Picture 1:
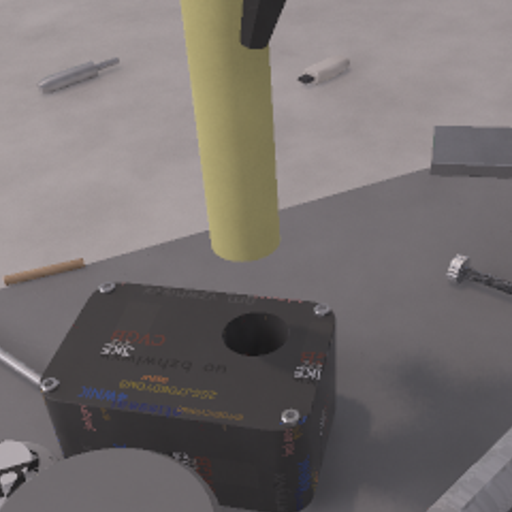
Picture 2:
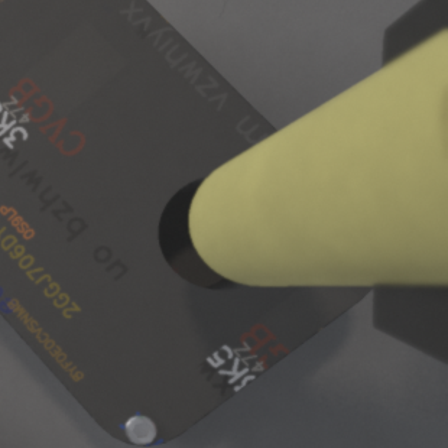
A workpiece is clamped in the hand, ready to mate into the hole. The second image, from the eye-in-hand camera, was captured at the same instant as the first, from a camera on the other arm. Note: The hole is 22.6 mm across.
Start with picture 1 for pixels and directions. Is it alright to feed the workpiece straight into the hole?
Yes. It's lined up and straight, so push it straight in.
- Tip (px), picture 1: (245, 241)
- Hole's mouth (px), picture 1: (255, 333)
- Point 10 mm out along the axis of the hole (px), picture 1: (253, 310)
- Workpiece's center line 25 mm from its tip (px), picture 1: (238, 167)
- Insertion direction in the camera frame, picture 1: [0.07, 0.70, 0.71]
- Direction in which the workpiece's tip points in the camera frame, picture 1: [0.07, 0.70, 0.71]
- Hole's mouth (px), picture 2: (220, 232)
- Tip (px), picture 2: (261, 220)
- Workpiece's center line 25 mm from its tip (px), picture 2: (302, 208)
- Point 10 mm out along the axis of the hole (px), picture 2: (230, 229)
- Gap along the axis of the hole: 37.2 mm
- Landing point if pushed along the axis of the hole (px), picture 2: (218, 231)
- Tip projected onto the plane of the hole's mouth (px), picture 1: (254, 334)
